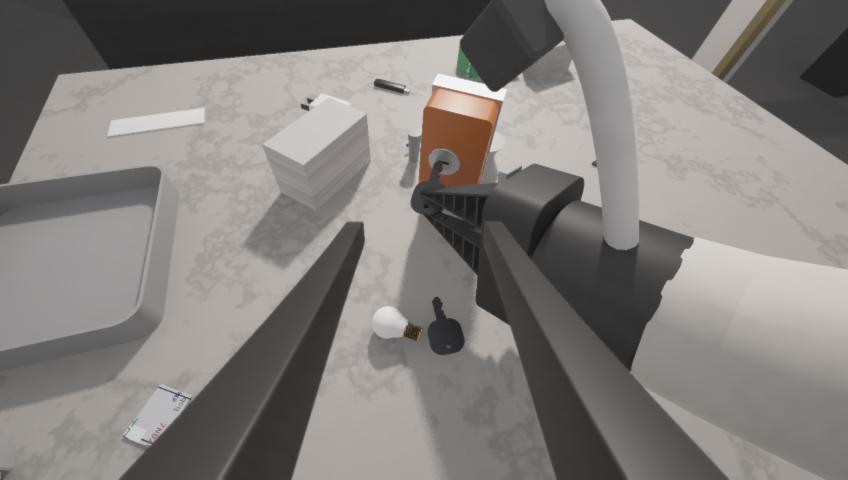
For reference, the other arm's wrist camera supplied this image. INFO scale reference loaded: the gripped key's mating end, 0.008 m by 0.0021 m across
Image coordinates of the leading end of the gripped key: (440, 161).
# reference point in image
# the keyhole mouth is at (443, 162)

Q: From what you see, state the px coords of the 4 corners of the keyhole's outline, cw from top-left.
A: (438, 159), (449, 162), (448, 165), (438, 162)
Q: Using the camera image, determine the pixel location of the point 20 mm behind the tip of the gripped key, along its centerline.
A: (433, 183)
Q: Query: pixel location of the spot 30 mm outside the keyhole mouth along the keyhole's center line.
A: (432, 188)
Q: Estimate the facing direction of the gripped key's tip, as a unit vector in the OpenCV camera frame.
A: [0.26, -0.91, 0.32]
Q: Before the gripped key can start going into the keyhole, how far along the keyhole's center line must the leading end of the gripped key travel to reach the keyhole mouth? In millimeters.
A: 2 mm
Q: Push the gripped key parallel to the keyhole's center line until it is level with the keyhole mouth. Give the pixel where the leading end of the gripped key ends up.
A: (440, 159)
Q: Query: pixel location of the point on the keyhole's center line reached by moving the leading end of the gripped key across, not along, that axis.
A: (442, 164)
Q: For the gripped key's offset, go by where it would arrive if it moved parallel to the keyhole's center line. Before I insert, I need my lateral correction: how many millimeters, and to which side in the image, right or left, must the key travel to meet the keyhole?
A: 3 mm, right
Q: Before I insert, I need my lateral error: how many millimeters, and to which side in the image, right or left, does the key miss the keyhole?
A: 3 mm, left
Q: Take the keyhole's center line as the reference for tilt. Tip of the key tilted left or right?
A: Left
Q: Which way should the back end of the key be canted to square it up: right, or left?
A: It should be canted left.
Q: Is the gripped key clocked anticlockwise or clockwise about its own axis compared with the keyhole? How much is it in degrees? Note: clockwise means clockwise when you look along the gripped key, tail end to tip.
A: Unclear from this view: somewhere between 6 degrees clockwise and 25 degrees anticlockwise. I'd look again from closer, or from another side.
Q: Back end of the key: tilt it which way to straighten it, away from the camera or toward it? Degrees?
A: Toward the camera, 16°
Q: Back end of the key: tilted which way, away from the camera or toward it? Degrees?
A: Away from the camera, 16°
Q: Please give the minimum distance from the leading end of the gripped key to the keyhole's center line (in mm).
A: 3
